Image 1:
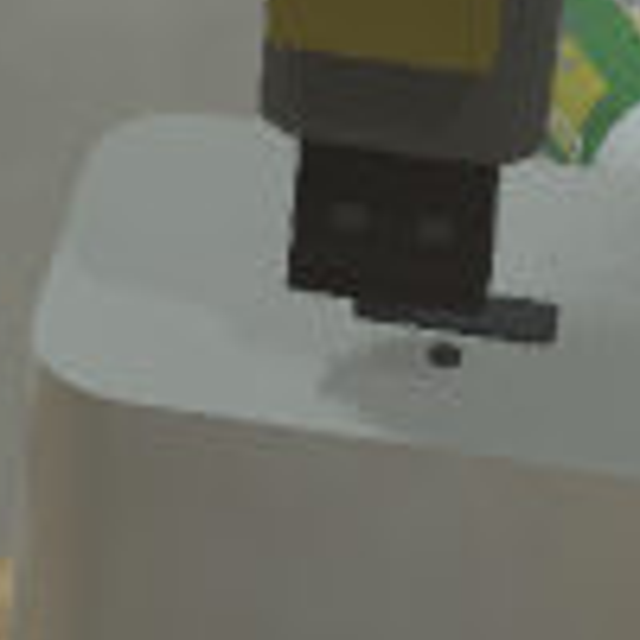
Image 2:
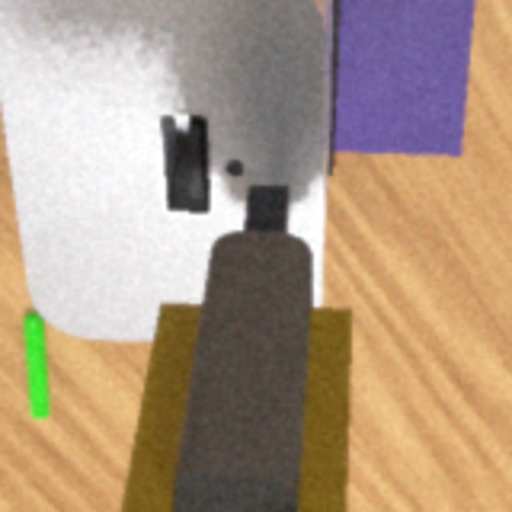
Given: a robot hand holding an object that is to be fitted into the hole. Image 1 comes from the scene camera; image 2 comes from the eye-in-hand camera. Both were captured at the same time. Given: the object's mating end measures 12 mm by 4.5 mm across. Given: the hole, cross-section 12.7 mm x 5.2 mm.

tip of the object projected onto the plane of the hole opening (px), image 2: (273, 195)
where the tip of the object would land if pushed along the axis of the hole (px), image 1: (379, 386)
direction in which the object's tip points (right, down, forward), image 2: [0.00, -0.66, 0.75]
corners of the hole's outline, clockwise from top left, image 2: (159, 114), (207, 115), (211, 214), (166, 212)
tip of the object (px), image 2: (269, 230)
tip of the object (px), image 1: (388, 286)
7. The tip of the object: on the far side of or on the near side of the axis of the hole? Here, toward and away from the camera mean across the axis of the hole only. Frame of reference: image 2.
far side
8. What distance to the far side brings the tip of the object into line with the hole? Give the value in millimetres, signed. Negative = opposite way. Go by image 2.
-2.1
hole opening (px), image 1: (455, 311)
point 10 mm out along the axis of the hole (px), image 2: (177, 215)
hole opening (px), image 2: (186, 165)
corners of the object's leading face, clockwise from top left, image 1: (295, 252), (491, 281), (483, 320), (284, 291)
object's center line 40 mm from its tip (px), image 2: (243, 485)
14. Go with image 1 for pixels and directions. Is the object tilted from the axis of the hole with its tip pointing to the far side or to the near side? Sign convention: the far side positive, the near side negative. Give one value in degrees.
0.0
